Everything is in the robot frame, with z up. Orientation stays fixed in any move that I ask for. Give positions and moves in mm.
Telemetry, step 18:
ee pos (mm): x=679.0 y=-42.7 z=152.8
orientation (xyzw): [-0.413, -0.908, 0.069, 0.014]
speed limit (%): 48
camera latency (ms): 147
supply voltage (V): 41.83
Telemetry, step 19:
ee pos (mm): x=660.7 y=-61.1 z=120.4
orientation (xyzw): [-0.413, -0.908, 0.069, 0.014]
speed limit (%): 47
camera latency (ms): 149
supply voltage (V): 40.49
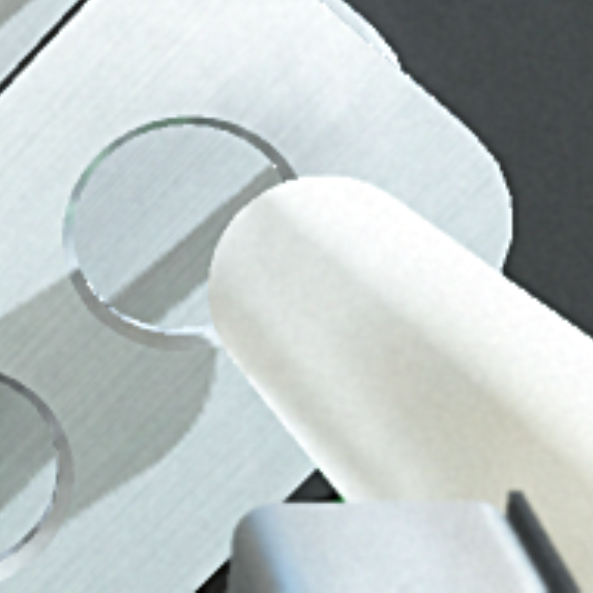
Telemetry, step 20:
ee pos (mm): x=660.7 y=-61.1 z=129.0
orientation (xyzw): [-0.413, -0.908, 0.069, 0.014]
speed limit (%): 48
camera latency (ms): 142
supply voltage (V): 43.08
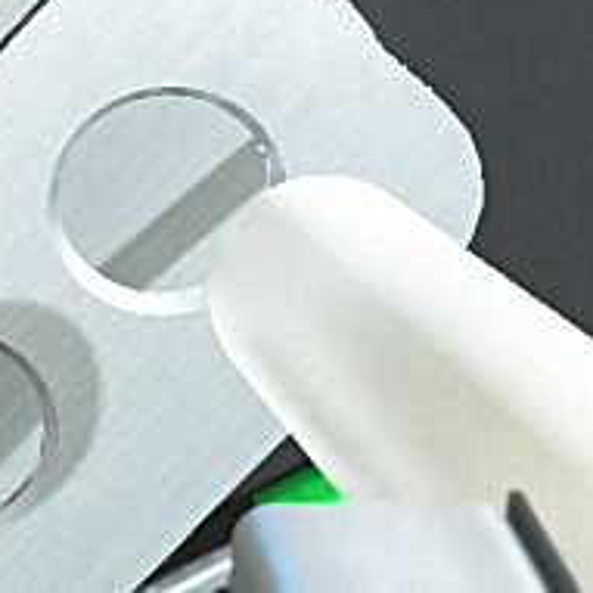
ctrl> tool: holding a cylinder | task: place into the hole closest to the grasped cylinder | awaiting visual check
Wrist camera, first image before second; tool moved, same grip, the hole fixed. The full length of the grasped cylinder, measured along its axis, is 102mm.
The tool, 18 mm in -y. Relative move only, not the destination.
x=0.0 y=-18.0 z=0.0

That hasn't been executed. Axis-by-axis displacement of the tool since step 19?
x=0.0 y=0.0 z=8.6

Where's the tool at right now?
x=660.7 y=-61.1 z=129.0

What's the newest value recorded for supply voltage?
43.08 V
